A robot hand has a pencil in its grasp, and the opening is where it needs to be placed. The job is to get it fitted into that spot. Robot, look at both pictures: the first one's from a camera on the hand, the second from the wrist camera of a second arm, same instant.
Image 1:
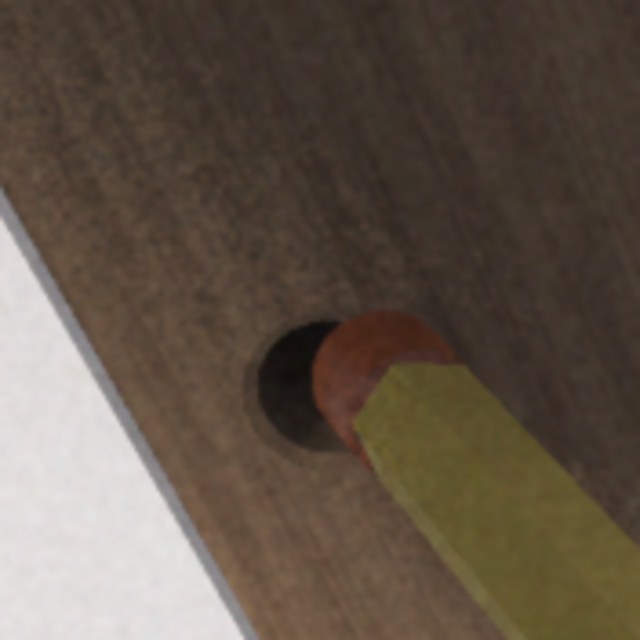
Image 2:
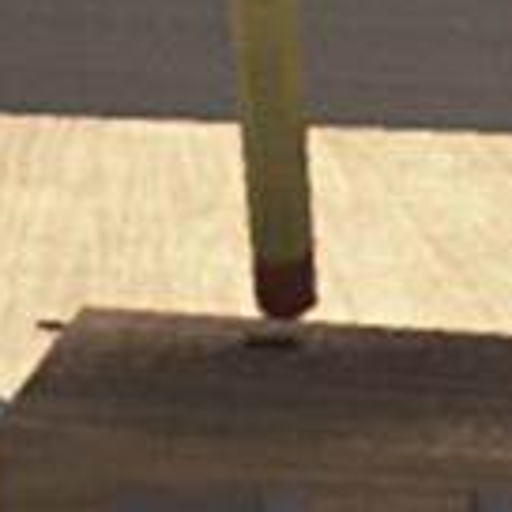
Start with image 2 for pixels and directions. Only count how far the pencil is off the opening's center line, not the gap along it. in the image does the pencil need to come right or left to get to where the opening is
left
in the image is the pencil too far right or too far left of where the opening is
too far right
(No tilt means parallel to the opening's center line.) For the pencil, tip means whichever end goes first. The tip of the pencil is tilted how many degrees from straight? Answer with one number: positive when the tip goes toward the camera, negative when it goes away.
-14°
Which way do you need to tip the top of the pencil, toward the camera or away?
away
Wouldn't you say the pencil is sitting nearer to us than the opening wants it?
Yes
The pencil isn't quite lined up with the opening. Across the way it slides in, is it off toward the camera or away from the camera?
toward
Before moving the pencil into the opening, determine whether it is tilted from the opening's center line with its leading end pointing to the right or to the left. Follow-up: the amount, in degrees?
Right, 6°
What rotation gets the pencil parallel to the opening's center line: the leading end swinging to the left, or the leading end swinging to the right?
Left
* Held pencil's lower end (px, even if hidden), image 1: [376, 370]
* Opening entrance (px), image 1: [332, 393]
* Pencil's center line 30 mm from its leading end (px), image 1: [538, 556]
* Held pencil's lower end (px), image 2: [287, 308]
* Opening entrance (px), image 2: [269, 339]
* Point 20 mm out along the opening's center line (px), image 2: [275, 198]
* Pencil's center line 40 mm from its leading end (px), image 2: [266, 32]
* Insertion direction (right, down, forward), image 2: [-0.06, 0.96, 0.26]
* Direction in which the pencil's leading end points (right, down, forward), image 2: [0.04, 0.87, 0.49]
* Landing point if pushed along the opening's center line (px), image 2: [285, 348]
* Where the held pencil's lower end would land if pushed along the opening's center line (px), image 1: [373, 338]
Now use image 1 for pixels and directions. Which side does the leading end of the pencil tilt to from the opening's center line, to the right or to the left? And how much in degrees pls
Left, 15°
